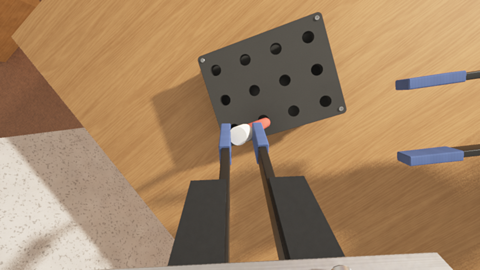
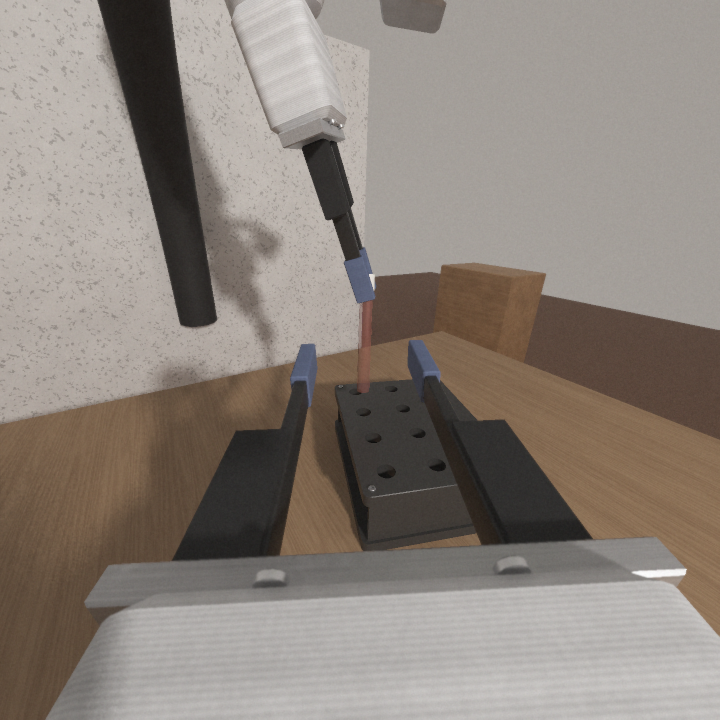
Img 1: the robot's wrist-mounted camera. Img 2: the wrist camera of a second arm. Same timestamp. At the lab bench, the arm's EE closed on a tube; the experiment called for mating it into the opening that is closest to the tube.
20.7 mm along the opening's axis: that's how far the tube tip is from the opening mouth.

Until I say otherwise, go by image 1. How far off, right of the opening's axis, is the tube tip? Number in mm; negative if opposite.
2.6
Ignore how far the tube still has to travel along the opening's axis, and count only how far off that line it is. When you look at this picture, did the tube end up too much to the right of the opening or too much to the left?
right
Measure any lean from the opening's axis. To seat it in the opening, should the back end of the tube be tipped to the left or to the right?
right
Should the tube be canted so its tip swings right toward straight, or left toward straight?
Left
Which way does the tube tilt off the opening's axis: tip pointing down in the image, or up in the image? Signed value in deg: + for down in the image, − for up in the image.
-1
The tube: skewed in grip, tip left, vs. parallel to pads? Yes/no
No
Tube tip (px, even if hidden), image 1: [265, 122]
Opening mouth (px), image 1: [263, 120]
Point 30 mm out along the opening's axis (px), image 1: [262, 122]
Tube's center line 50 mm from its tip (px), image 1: [253, 128]
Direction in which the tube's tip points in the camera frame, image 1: [0.31, -0.15, 0.94]
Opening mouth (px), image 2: [363, 412]
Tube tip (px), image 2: [363, 391]
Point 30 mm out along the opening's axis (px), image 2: [364, 378]
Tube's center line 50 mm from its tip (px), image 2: [365, 326]
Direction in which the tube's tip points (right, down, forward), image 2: [-0.03, 0.97, 0.23]
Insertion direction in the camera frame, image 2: [-0.02, 0.91, 0.41]
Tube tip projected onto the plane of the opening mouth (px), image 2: [362, 413]
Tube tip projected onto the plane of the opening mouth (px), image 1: [265, 120]
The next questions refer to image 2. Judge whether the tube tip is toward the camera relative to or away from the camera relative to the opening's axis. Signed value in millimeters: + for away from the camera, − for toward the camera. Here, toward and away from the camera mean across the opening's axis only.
-2.5
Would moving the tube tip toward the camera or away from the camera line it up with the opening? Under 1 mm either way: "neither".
Away
